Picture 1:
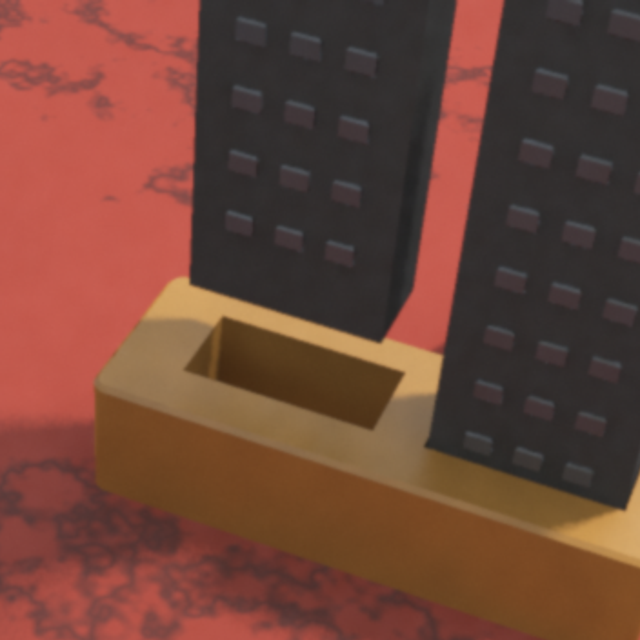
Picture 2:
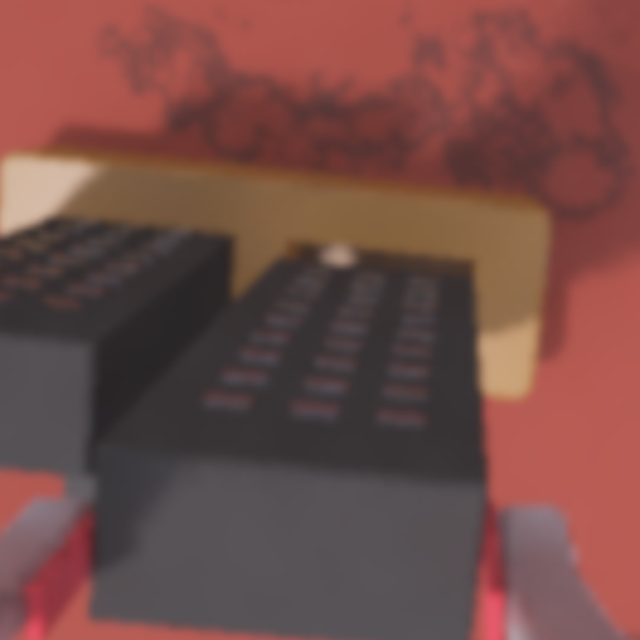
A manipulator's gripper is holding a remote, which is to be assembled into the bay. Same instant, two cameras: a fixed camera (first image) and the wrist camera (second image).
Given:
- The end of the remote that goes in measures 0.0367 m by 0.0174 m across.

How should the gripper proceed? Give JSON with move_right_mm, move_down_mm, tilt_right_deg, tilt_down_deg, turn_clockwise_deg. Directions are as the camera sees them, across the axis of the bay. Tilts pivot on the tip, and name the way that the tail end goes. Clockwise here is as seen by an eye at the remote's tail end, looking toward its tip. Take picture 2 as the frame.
{"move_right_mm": -0.2, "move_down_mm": 0.0, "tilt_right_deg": 0, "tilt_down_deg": 0, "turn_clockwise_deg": 0}
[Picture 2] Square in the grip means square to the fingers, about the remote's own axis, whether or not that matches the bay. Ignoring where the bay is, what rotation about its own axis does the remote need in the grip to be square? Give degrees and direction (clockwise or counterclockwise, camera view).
5° counterclockwise
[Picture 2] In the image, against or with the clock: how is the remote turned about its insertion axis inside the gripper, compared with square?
with the clock
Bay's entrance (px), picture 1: [295, 371]
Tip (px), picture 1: [301, 290]
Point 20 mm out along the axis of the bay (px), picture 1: [303, 285]
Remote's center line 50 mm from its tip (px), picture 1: [325, 38]
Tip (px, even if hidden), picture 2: [372, 312]
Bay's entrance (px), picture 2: [377, 296]
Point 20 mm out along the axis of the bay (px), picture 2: [371, 313]
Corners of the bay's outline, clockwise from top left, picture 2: [285, 239], [476, 260], [466, 351], [278, 332]
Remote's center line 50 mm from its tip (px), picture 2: [352, 369]
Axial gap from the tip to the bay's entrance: 18.9 mm
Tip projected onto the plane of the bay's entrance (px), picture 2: [378, 296]
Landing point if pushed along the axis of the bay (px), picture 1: [294, 371]
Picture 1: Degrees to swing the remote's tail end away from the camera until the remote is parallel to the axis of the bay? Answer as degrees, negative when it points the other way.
0
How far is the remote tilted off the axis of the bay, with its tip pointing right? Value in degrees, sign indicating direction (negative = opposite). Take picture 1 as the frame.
0
